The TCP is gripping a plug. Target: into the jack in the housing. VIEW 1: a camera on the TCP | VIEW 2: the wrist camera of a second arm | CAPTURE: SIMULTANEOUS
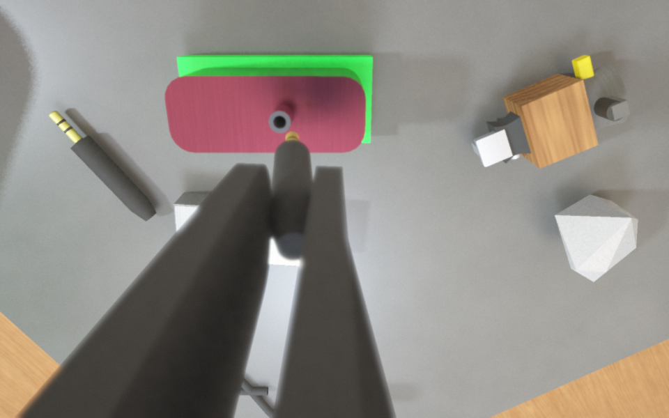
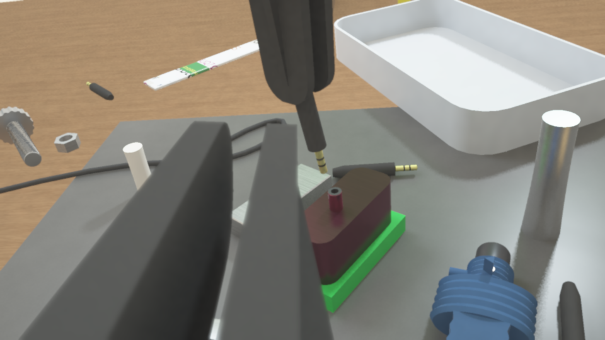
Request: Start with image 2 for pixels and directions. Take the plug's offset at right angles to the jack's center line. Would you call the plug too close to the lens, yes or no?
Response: Yes

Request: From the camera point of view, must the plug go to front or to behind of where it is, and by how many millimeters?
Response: To behind, 3.0 mm

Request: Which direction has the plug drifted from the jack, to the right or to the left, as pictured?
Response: It has drifted to the left.

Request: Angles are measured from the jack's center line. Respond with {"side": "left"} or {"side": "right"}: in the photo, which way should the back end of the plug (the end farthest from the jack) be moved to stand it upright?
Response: {"side": "right"}
